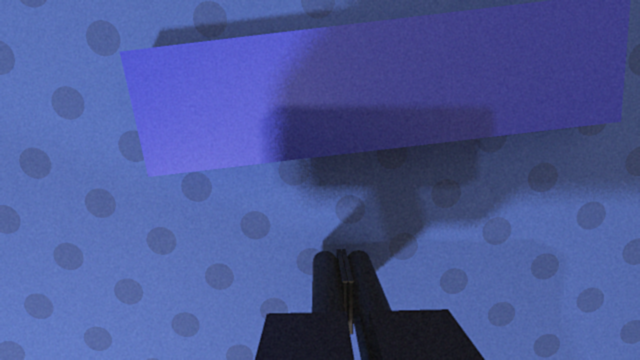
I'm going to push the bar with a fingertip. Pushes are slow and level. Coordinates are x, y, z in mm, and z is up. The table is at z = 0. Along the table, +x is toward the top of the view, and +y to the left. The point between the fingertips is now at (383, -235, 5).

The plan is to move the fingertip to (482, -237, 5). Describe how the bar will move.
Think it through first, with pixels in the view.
The push goes from (341, 270) to (350, 21).
In the view, it goes mostly up.
The center of mass is at (374, 90).
The push's line passes left of the center of mass.
Pushing up, left of the center of mass, turns it clockwise.
Answer: It slides, and turns clockwise by about 30° (seen from above).

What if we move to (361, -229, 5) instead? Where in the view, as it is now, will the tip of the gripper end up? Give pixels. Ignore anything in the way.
(326, 317)

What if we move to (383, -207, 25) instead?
(268, 298)
